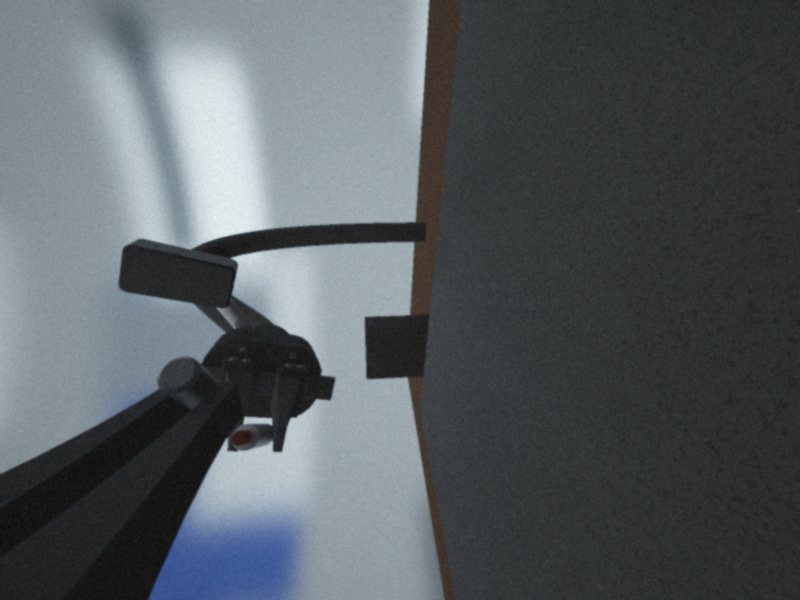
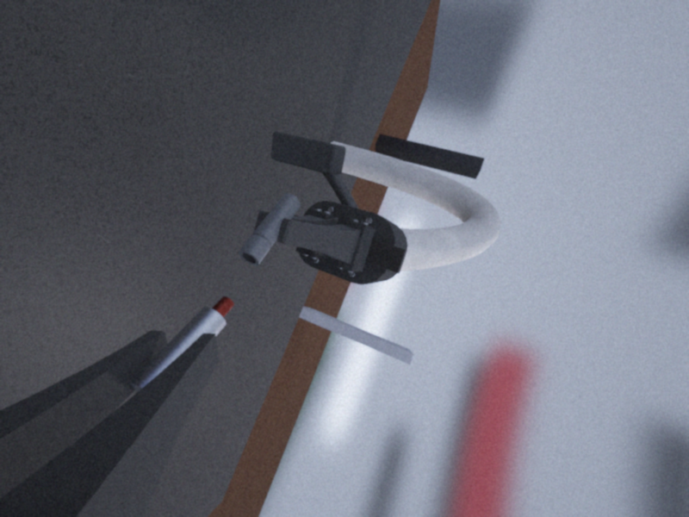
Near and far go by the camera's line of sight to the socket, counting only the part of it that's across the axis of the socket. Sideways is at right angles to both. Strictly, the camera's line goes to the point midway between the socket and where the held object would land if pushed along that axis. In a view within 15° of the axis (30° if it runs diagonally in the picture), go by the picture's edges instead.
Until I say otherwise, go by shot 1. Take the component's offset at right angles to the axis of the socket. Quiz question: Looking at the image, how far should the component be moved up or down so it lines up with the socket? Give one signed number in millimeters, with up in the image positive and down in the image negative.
+5 mm
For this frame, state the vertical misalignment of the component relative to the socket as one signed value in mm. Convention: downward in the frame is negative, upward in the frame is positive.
-5 mm
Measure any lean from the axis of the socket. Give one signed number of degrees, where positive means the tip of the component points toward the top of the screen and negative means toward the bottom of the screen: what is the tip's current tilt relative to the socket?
-13
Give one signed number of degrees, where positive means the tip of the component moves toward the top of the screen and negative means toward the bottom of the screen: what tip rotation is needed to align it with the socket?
13
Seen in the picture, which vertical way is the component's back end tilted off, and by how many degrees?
Up, 13°
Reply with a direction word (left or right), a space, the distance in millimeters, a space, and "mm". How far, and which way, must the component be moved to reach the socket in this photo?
right 2 mm
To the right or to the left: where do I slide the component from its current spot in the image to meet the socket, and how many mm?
To the right, 2 mm
